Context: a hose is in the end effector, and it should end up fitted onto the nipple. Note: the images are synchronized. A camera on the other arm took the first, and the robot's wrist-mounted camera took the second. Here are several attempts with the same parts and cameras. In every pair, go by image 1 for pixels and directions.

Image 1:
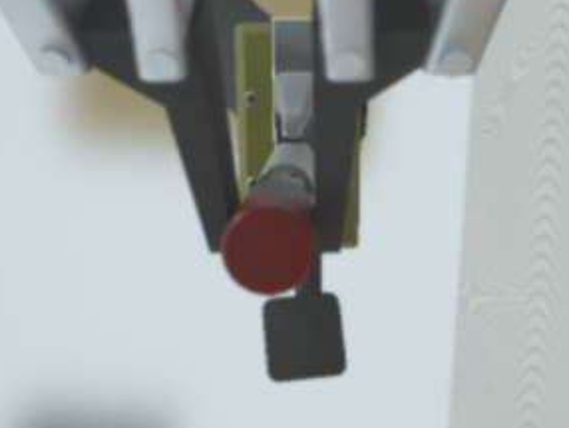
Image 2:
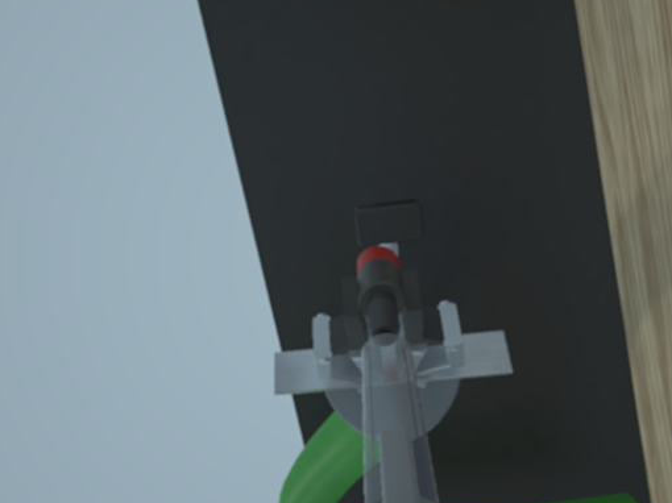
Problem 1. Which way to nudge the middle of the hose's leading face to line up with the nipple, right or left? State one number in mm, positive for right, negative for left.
0.0

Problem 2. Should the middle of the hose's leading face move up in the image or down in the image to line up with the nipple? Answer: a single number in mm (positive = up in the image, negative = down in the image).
0.0

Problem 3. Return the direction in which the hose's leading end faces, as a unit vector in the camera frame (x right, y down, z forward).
[0.00, 0.22, -0.97]

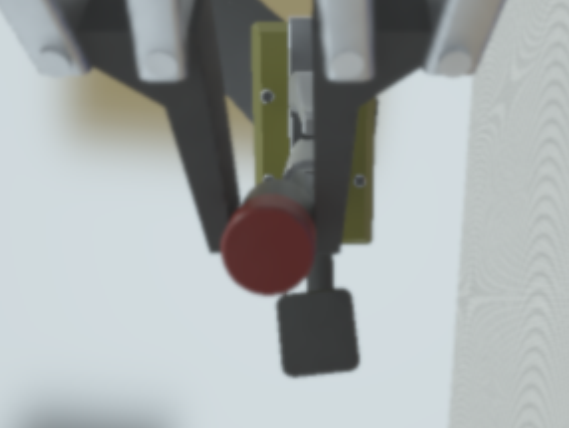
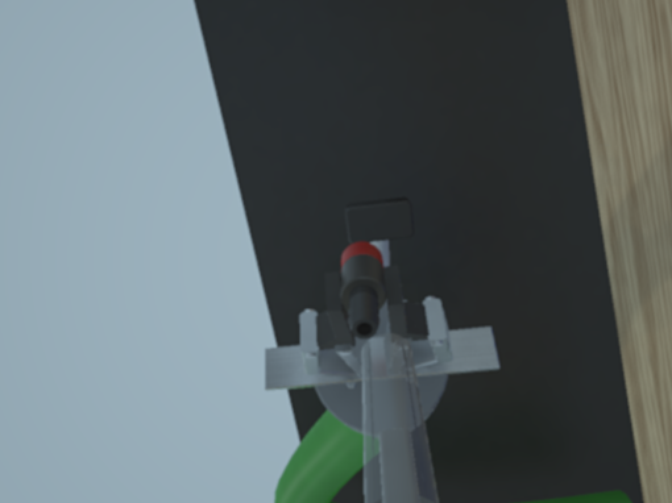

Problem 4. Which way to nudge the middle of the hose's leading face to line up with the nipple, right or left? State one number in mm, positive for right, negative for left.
-6.0

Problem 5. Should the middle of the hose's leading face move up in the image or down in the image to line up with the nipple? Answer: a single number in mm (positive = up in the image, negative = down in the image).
-0.5

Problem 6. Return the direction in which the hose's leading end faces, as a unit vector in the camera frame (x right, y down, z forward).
[0.00, 0.23, -0.97]

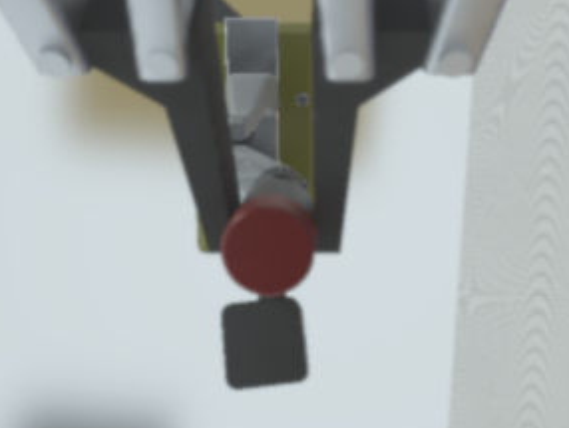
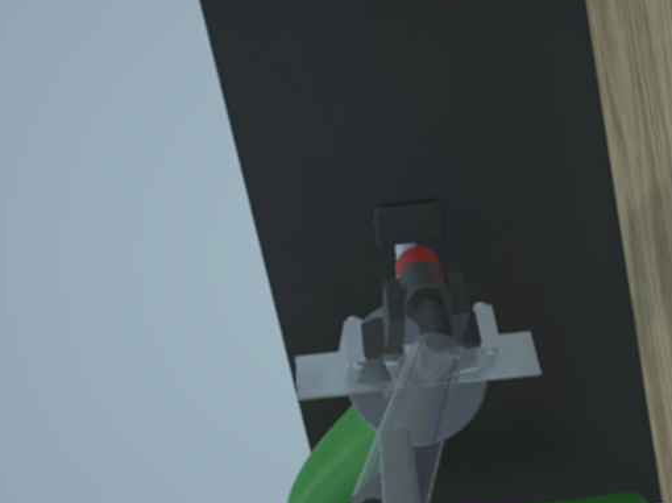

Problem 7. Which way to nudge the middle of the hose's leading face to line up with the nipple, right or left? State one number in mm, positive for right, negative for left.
+1.4

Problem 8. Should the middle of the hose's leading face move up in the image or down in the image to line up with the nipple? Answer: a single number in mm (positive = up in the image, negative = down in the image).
+0.3

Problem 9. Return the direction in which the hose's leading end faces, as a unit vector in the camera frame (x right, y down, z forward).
[0.37, 0.22, -0.90]
